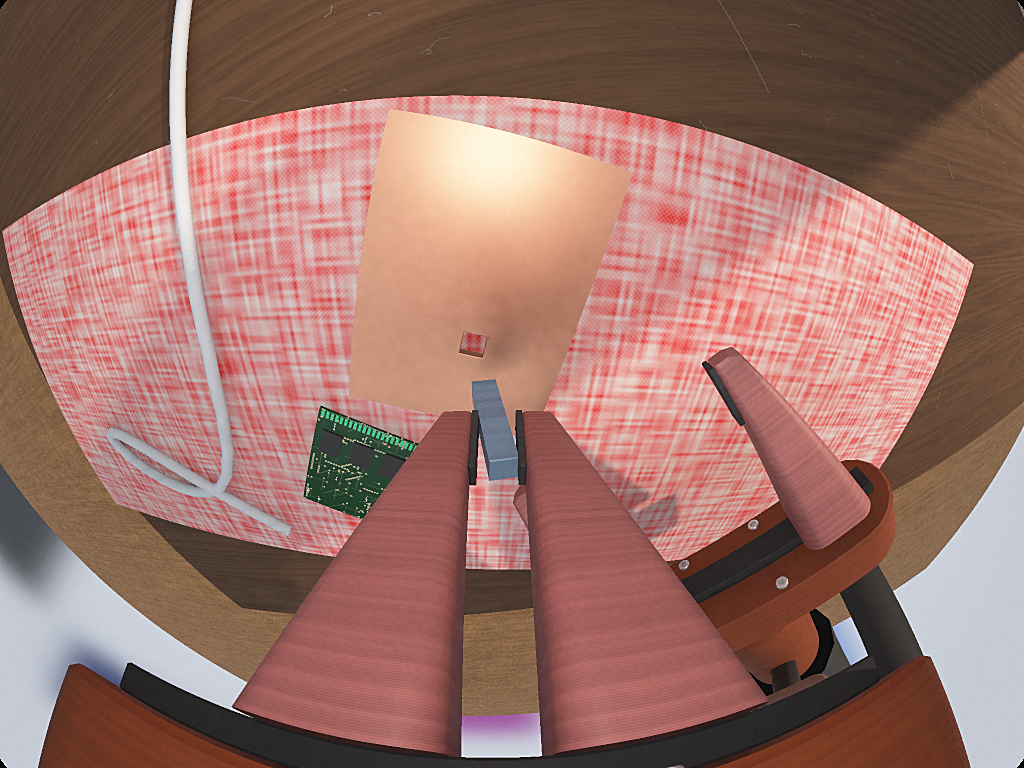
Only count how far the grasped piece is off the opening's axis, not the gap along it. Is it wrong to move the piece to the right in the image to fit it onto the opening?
Yes
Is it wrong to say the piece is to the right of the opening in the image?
No
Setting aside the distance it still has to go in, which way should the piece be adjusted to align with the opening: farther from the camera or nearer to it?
Nearer
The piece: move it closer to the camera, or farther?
Closer
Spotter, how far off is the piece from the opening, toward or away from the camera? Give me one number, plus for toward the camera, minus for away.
-9.4 mm
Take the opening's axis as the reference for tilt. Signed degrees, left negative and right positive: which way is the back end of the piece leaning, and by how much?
+10°
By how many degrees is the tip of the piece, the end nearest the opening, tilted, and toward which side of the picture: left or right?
10° to the left
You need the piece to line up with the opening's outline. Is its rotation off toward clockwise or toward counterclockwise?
It's off toward counterclockwise.
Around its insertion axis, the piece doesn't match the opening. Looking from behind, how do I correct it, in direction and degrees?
Clockwise by 14°
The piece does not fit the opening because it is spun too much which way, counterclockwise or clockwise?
counterclockwise
